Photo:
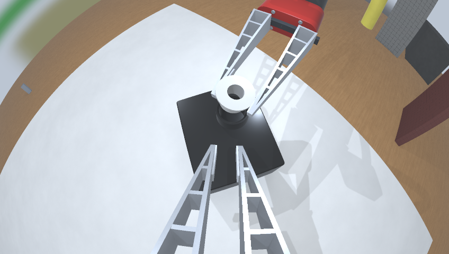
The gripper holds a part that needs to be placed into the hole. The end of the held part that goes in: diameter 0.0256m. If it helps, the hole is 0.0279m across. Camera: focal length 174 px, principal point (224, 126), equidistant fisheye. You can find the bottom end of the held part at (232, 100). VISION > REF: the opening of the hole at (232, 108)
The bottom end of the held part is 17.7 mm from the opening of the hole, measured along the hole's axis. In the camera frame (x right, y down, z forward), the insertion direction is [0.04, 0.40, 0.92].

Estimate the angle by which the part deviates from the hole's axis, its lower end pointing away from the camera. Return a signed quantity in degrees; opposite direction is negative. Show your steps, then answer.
Lower end at (232, 100)
10 mm back along its center line: (234, 95)
If it were straight, that would be at (232, 94)
The difference has a component of 0.8 px towards the camera
At about 0.94 px/mm, that's 0.8 / 0.94 = 0.9 mm
Its upper end leans asin(0.9 / 10) = 5° that way, so its lower end points away from the camera
Answer: 5
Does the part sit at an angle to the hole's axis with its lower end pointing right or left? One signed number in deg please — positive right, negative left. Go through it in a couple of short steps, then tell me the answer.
Lower end at (232, 100)
10 mm back along its center line: (234, 95)
If it were straight, that would be at (232, 94)
The difference has a component of 1.8 px right
At about 1.14 px/mm, that's 1.8 / 1.14 = 1.6 mm
Its upper end leans asin(1.6 / 10) = 9° that way, so its lower end points left
Answer: -9
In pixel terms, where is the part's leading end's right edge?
(246, 101)
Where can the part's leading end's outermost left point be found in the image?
(219, 99)
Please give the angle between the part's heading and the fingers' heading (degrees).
84
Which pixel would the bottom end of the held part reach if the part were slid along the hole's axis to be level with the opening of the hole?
(232, 109)
